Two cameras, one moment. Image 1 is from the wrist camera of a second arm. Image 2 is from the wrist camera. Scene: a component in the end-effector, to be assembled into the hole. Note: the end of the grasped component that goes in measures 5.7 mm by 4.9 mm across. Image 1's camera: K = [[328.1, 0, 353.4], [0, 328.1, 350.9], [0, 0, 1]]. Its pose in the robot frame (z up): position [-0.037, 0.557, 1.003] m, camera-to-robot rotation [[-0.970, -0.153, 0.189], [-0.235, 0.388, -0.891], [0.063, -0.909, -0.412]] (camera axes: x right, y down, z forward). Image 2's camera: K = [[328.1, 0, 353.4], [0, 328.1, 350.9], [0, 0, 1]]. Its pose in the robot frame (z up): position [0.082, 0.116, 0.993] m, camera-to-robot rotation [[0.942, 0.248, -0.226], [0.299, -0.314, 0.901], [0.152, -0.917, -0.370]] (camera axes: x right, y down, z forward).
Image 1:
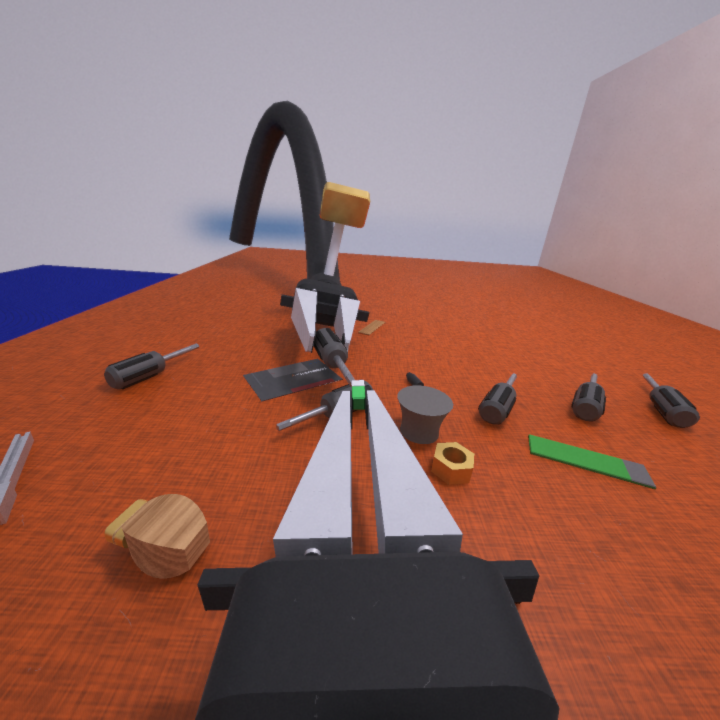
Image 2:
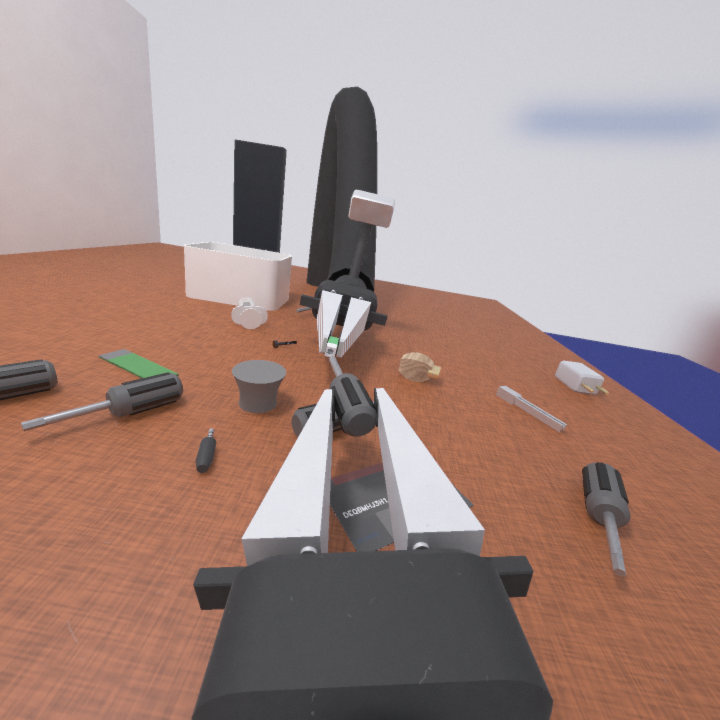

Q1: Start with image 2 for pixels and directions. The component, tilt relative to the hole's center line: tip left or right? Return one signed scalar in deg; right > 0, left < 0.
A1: -17

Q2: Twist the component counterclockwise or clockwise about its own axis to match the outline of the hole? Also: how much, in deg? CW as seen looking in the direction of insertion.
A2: Hard to tell from this view: somewhere between 25° clockwise and 7° counterclockwise. A closer look or another angle would help.
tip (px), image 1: [353, 384]
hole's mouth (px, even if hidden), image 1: [357, 386]
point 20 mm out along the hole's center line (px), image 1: [357, 373]
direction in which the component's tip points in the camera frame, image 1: [0.32, 0.40, -0.86]
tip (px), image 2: [332, 359]
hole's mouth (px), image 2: [330, 352]
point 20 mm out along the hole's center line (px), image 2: [327, 362]
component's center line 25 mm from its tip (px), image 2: [338, 372]
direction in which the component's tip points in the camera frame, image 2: [-0.25, -0.40, 0.88]
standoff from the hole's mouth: 7.6 mm
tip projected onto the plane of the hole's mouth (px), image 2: [333, 355]
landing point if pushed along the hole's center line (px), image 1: [353, 389]

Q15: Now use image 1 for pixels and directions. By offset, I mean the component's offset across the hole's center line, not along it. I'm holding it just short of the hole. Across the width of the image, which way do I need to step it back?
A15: To the right.

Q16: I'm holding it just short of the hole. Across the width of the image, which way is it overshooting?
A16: To the left.
